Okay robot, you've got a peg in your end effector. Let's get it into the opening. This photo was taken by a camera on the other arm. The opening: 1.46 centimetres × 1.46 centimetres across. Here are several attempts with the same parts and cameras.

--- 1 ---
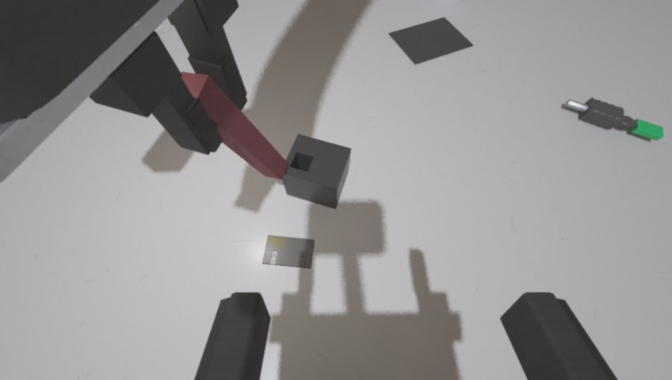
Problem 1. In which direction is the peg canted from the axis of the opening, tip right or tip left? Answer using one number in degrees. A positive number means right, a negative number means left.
14
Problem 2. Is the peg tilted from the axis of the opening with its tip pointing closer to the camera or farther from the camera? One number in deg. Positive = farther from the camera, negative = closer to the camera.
5
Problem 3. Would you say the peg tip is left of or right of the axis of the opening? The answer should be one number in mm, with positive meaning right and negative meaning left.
-20

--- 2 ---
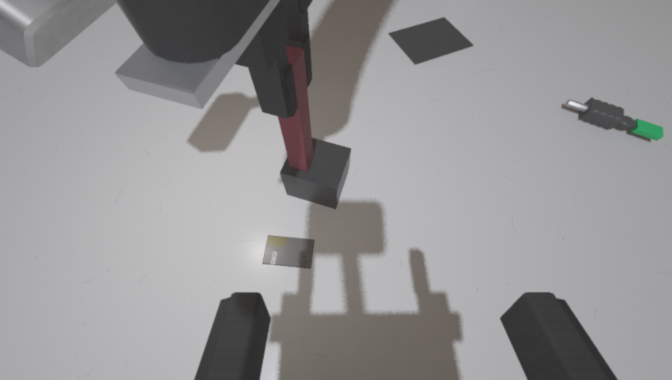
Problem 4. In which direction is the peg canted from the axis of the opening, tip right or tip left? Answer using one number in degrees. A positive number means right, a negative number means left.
0
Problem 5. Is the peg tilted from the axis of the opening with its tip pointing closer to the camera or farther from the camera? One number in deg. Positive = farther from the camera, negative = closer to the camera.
0
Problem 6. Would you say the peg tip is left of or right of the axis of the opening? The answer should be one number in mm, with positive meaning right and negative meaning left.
0

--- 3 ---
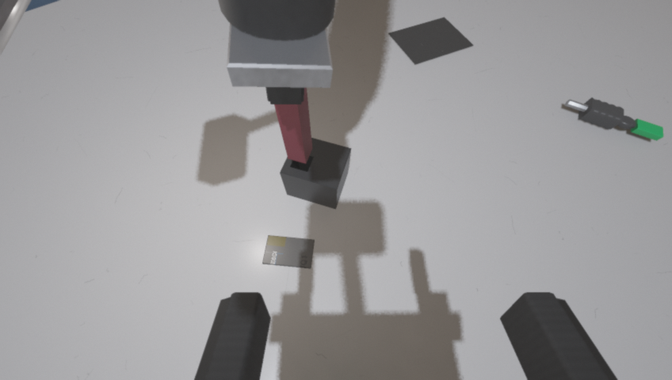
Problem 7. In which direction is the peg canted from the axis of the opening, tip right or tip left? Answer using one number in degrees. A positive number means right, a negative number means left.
0
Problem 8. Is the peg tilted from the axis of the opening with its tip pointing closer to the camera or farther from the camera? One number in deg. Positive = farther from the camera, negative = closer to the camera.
0
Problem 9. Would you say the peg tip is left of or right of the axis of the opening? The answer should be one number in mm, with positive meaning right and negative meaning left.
0

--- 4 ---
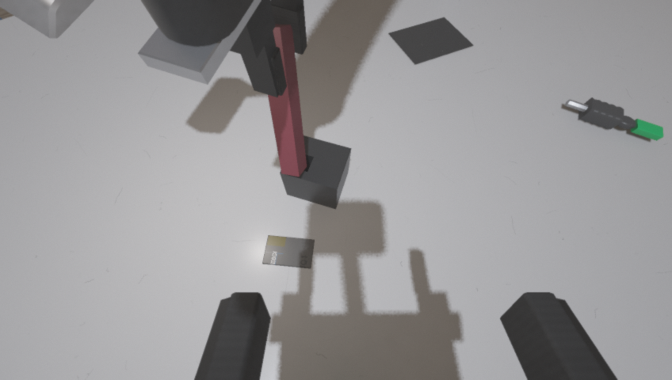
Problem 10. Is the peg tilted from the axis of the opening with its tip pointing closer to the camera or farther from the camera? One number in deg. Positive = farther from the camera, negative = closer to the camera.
-26
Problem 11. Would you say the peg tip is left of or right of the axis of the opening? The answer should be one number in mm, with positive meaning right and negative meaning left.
-7
